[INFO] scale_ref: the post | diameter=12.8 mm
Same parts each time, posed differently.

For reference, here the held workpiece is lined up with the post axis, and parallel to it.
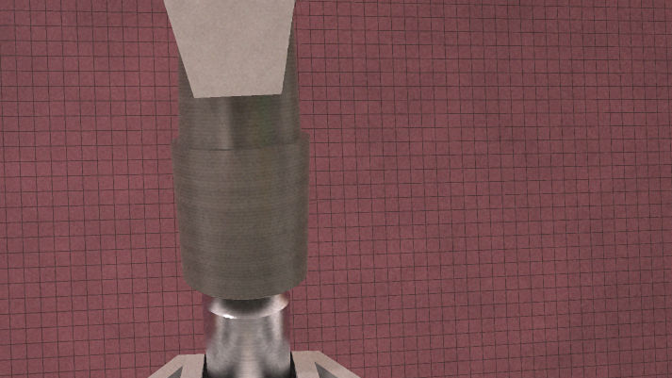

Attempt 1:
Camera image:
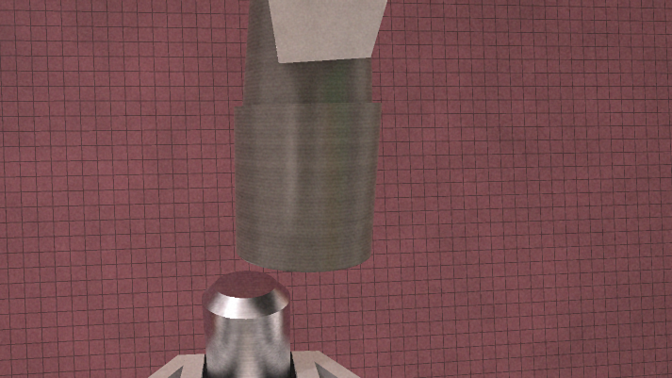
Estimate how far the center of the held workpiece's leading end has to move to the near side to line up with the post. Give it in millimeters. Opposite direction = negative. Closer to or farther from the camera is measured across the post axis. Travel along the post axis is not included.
-2.0

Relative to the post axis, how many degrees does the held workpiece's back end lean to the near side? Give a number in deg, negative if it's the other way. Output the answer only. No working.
-6

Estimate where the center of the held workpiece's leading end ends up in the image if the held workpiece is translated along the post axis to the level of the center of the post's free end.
x=301, y=289

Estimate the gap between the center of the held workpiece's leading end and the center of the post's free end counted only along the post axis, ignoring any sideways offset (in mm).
5.7

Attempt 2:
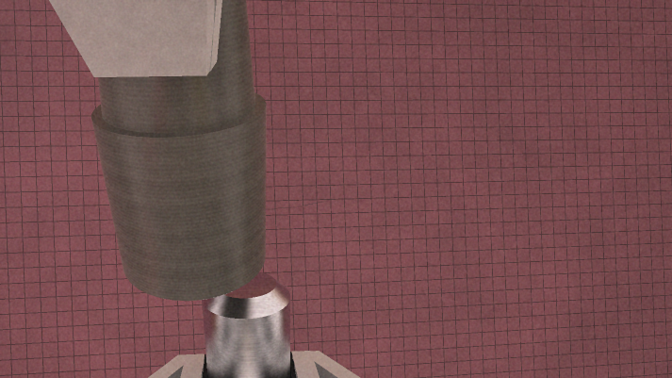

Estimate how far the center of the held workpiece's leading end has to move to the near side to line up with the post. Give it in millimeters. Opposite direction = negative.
-6.5

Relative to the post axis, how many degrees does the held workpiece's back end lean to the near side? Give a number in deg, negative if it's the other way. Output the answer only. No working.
12

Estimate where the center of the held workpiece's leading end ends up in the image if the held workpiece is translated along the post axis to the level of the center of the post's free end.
x=199, y=308

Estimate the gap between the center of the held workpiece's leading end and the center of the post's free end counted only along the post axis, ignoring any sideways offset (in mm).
7.3

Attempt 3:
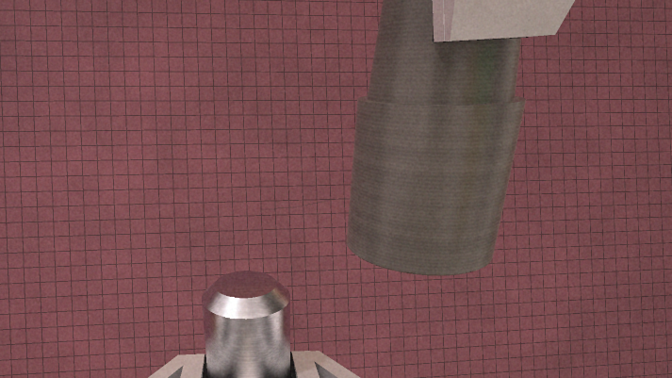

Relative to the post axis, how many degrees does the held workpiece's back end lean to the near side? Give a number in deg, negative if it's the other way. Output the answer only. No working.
0

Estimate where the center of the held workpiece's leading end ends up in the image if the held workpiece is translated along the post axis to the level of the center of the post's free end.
x=411, y=287

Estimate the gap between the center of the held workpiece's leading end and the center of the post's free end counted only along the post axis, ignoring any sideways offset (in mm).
5.8

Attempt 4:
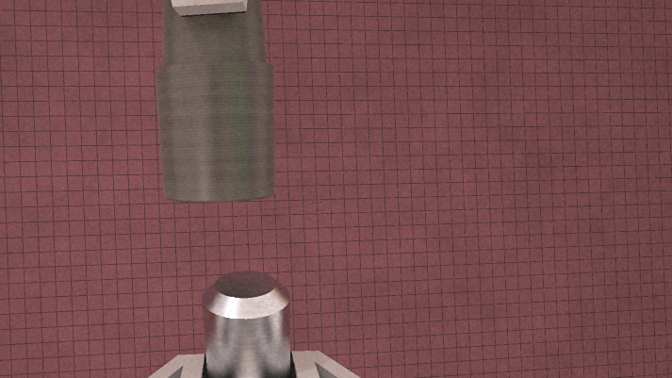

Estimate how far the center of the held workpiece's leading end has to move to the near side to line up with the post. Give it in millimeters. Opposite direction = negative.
11.6

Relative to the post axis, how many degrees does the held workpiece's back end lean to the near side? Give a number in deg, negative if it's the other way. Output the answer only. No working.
-8

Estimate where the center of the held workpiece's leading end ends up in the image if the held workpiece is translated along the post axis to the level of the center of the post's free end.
x=223, y=253

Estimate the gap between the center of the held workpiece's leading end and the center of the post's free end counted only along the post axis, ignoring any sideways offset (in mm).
10.0

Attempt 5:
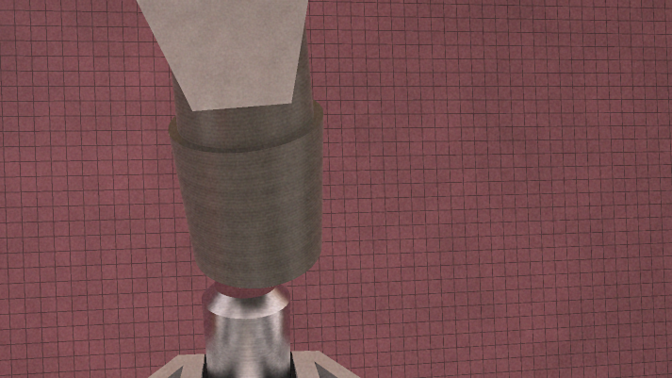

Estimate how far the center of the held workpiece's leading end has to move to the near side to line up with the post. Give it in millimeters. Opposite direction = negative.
-0.1

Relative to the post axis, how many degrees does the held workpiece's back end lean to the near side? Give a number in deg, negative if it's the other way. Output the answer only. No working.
16

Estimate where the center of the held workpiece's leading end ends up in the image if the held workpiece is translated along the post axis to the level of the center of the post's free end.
x=258, y=283

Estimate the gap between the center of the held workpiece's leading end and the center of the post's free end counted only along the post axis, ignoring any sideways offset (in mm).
5.7

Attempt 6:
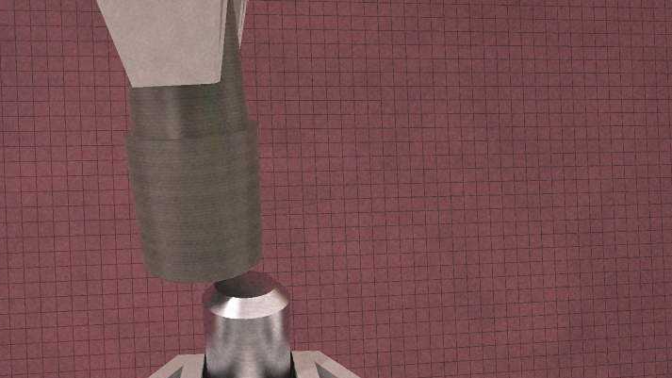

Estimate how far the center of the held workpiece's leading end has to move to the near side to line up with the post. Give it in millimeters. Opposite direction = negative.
3.3

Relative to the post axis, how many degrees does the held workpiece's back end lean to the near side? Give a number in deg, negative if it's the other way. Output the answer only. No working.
1

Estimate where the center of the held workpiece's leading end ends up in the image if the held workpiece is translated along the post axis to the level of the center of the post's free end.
x=205, y=276

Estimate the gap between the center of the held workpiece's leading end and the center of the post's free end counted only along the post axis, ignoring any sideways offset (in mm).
3.1

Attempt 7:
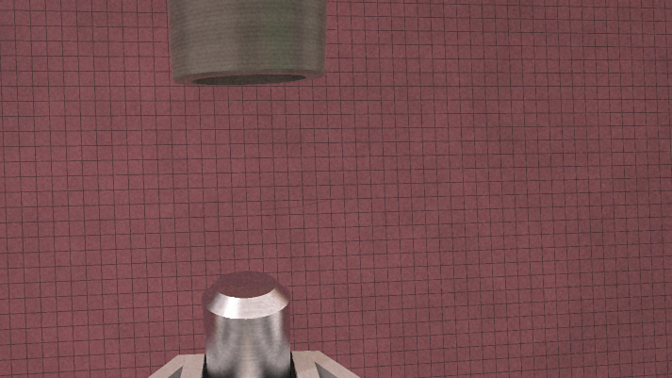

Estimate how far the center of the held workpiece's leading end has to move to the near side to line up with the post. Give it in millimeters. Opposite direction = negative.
-2.2

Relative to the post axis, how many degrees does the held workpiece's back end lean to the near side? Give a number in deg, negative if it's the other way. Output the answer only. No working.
-7

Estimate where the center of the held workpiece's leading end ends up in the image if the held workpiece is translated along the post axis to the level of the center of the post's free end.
x=254, y=290

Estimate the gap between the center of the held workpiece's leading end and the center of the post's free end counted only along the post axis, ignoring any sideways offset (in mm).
27.3
